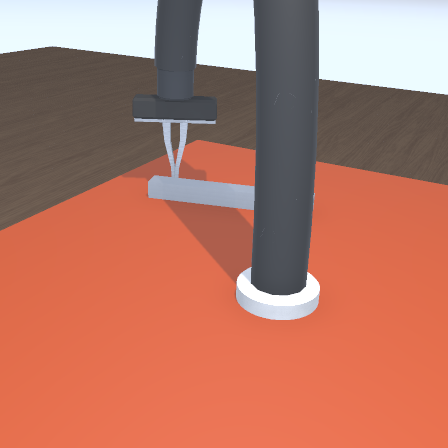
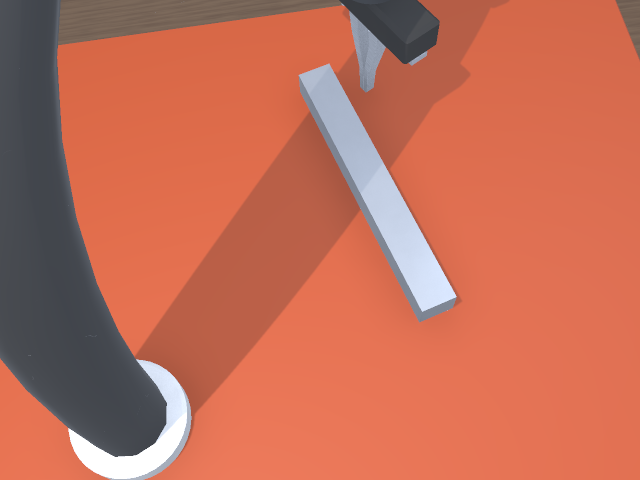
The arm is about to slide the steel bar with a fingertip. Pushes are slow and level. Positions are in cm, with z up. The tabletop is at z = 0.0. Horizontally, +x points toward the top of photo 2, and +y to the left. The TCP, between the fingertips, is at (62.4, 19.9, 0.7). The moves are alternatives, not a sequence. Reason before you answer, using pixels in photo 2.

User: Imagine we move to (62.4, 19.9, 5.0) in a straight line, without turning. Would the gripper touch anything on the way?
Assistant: Path of the gripper's tip: (366, 87) to (368, 57)
Height above the table: 0.7 cm to 5.0 cm
Nothing is in the way.
Answer: No

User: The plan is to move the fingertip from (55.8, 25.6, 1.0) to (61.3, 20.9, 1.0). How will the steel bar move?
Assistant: Center of mass: (371, 185)
Path: (304, 147) to (355, 95)
Looking along the push, its line passes 7.1 cm left of the center of mass.
Pushing on the left turns it clockwise.
Answer: It slides, and turns clockwise by about 20° (seen from above).

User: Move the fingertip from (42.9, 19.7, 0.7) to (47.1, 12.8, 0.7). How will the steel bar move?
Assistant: Center of mass: (371, 185)
Path: (375, 282) to (455, 235)
Looking along the push, its line passes 7.6 cm right of the center of mass.
Pushing on the right turns it counterclockwise.
Answer: It slides, and turns counterclockwise by about 25° (seen from above).

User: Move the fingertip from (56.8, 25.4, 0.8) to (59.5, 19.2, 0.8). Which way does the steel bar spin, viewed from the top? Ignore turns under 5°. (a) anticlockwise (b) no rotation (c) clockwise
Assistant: Center of mass: (371, 185)
Path: (306, 138) to (375, 112)
Looking along the push, its line passes 6.9 cm left of the center of mass.
Pushing on the left turns it clockwise.
Answer: c

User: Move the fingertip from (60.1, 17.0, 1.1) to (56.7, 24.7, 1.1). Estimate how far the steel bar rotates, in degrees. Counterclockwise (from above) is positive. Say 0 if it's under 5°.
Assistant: Center of mass: (371, 185)
Path: (399, 105) to (314, 138)
Looking along the push, its line passes 6.6 cm right of the center of mass.
Pushing on the right turns it counterclockwise.
Answer: 18

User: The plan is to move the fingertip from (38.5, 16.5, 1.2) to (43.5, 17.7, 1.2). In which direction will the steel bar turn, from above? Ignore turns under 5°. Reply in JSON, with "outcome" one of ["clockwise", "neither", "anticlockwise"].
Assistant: Center of mass: (371, 185)
Path: (416, 331) to (399, 273)
Looking along the push, its line passes 0.1 cm right of the center of mass.
That leaves almost no lever to turn it.
Answer: {"outcome": "neither"}

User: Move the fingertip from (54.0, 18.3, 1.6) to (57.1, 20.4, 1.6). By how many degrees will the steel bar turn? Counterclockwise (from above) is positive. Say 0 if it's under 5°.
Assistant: Center of mass: (371, 185)
Path: (387, 160) to (362, 130)
Looking along the push, its line passes 2.5 cm right of the center of mass.
The fingertip meets that side 79° from head-on, so it slides along it, and the force ends up near the center of mass.
Answer: 0
